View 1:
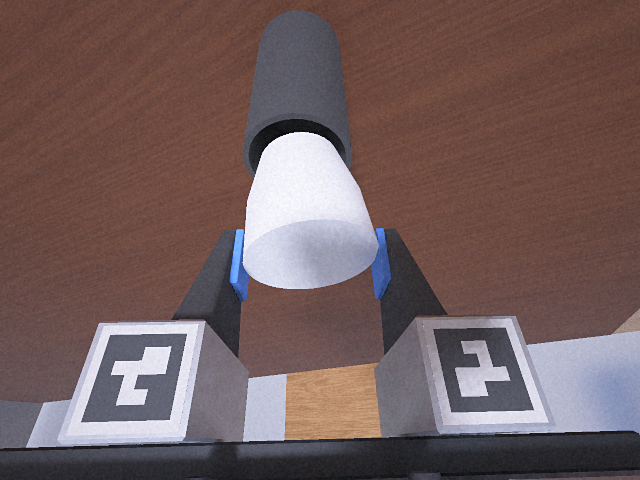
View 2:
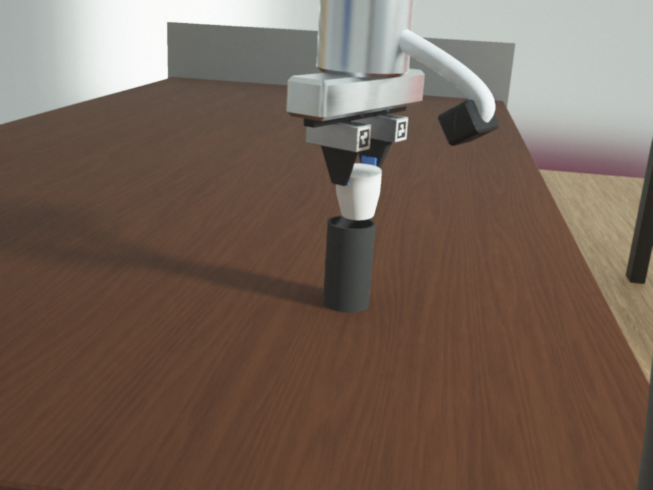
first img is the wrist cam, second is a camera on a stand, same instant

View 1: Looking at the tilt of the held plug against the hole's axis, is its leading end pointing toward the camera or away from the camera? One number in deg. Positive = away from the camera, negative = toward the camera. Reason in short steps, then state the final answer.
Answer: Leading end at (299, 164)
30 mm back along its center line: (310, 246)
If it were straight, that would be at (298, 247)
The difference has a component of 0.5 px toward the camera
At about 2.04 px/mm, that's 0.5 / 2.04 = 0.2 mm
Its tail end leans asin(0.2 / 30) = 0° that way
Final answer: 0
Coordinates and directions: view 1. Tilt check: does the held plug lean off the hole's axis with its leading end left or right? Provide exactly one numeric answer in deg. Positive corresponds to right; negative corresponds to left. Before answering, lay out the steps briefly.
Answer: Leading end at (299, 164)
30 mm back along its center line: (310, 246)
If it were straight, that would be at (298, 247)
The difference has a component of 11.8 px right
At about 3.89 px/mm, that's 11.8 / 3.89 = 3.0 mm
Its tail end leans asin(3.0 / 30) = 6° that way, so its leading end points left
Final answer: -6
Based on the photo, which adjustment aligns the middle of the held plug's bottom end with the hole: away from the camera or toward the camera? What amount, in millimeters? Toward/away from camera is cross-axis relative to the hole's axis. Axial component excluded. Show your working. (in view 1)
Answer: View 1: leading end at (299, 164), hole at (297, 160)
View 2: leading end at (357, 214), hole at (351, 222)
Let g be the gap along the axis, d the offset away from view 1's camera, and s the offset to the right in view 1
s ≈ 0.6 mm
In view 1 it looks 1.2 mm out along the axis: 0.68 g + 0.73 d = 1.2
In view 2 it looks 6.3 mm out along the axis: 0.96 g + 0.17 d - 0.24 s = 6.3
Solving: g = 7.7 mm, d = -5.5 mm
Final answer: Away, 5.5 mm
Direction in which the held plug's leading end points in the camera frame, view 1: [-0.13, -0.83, 0.54]
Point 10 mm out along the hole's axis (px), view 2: (352, 209)
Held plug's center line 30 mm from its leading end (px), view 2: (358, 175)
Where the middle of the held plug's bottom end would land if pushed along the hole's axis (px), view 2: (356, 224)
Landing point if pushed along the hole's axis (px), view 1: (300, 147)
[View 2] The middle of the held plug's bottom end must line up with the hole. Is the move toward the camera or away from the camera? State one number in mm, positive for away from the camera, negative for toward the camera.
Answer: 3.7
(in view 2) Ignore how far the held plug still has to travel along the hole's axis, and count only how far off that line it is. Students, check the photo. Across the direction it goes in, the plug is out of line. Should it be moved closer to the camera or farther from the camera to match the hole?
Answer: Farther
